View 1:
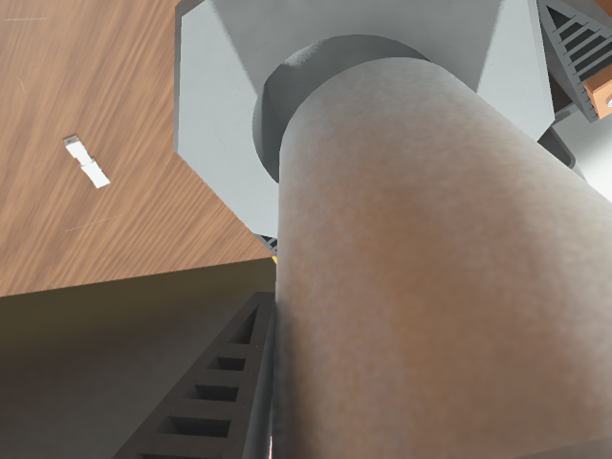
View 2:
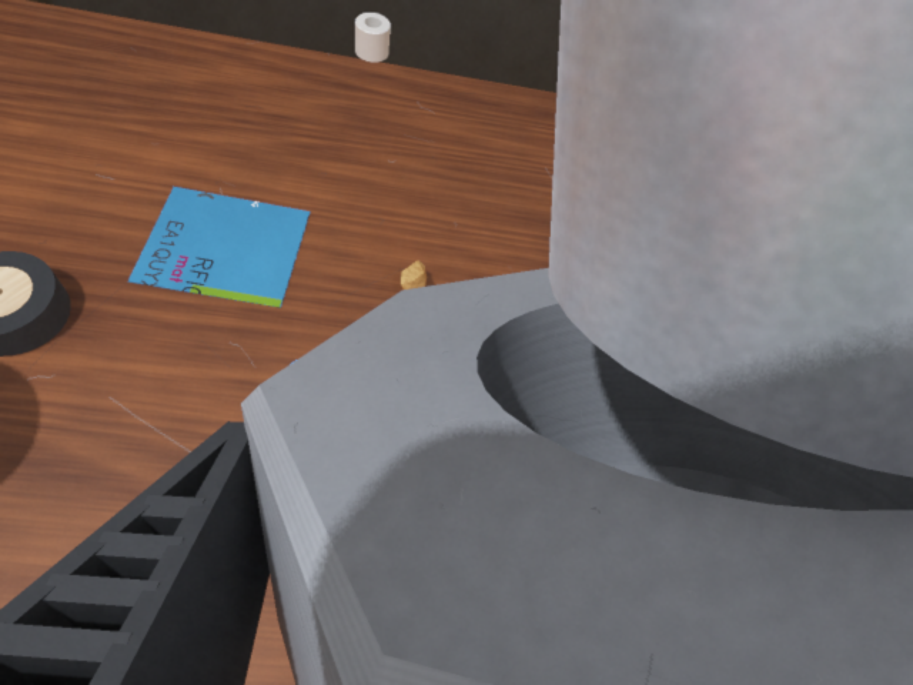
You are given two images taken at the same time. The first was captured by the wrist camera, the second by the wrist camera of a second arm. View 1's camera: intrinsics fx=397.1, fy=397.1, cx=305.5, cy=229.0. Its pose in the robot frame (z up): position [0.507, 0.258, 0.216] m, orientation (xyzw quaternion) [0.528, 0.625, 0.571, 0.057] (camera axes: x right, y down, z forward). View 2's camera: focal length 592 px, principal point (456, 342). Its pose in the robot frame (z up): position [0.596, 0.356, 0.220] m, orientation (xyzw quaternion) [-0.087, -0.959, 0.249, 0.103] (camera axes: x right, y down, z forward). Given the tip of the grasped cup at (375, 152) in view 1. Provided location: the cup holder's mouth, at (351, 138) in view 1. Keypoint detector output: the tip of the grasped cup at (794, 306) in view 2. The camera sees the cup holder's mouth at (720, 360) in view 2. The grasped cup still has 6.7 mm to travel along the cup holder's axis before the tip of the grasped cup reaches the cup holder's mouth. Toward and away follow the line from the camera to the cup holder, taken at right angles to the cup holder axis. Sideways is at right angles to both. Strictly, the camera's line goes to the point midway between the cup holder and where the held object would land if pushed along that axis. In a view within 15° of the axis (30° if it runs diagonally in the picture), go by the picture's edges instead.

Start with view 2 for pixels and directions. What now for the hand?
Swing the grasped cup's tail end 11 degrees left and 7 degrees to the far side, pivoting on its leading end. Shift the grasped cup 5.6 mm left. Then guide it straight in.
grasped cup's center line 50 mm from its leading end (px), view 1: (462, 355)
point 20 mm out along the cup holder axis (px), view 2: (749, 154)
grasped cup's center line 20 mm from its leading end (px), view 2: (897, 69)
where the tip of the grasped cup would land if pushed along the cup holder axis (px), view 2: (782, 373)
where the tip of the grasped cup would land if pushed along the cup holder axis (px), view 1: (374, 136)
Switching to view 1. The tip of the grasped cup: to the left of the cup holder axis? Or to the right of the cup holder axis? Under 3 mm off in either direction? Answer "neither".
right
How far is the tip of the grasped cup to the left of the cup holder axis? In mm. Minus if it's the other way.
-5.7
